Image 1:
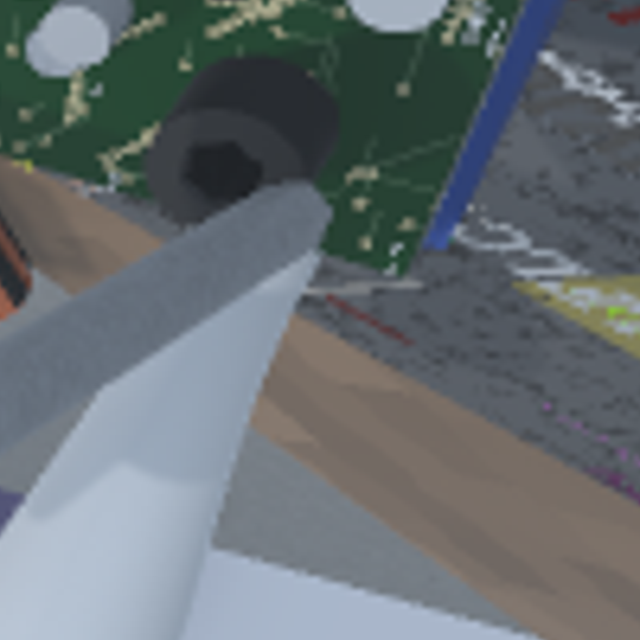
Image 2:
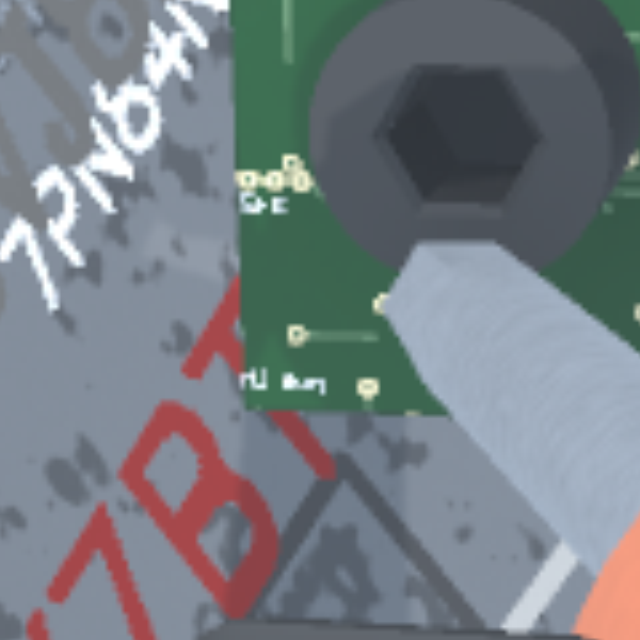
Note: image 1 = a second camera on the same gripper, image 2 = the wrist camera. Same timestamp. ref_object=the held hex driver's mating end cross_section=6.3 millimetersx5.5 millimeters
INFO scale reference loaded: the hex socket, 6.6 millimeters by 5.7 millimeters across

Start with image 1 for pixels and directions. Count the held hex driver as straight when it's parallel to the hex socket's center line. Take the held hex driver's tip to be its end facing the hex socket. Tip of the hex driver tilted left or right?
Right
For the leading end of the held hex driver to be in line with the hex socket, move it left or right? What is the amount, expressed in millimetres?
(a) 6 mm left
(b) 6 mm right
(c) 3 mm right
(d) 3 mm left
a
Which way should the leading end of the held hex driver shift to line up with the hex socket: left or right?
left
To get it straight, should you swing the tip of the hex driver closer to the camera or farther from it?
closer
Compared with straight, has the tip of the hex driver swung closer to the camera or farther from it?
farther
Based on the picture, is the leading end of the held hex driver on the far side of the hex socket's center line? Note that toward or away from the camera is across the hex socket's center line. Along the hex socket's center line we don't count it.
no
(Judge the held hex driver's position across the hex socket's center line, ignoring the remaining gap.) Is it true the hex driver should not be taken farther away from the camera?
No
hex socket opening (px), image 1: (222, 175)
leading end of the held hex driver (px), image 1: (294, 214)
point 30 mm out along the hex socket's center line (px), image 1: (79, 397)
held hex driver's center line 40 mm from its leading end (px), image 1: (67, 354)
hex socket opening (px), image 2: (459, 141)
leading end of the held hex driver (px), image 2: (454, 304)
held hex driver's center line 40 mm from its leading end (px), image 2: (614, 454)
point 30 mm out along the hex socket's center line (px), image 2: (285, 337)
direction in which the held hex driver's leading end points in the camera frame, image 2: [-0.29, -0.12, 0.95]
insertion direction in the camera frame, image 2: [0.05, -0.26, 0.96]
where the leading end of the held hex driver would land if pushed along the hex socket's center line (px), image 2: (466, 289)
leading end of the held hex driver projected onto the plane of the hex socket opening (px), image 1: (304, 197)
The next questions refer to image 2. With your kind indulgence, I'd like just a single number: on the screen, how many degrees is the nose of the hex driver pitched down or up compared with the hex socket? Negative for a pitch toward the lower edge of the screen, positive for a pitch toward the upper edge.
-8°
